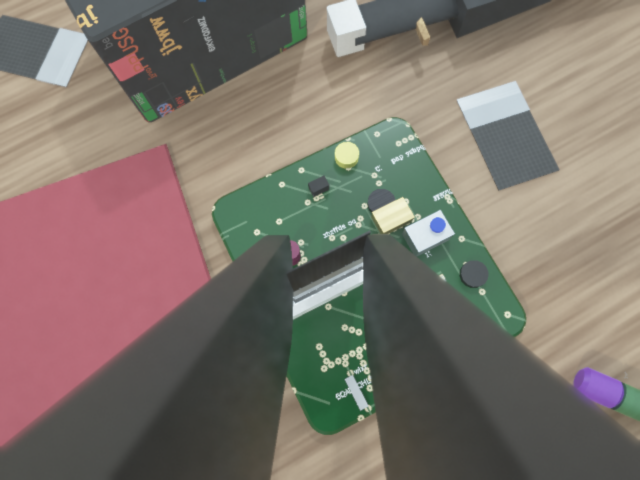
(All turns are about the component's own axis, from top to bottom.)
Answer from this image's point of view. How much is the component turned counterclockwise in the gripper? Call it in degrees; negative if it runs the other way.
27
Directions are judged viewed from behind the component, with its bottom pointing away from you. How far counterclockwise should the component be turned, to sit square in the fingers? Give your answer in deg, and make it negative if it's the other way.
-27
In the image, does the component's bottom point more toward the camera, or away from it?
away
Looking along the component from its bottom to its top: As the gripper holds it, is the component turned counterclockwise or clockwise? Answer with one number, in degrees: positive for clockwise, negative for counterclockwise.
27
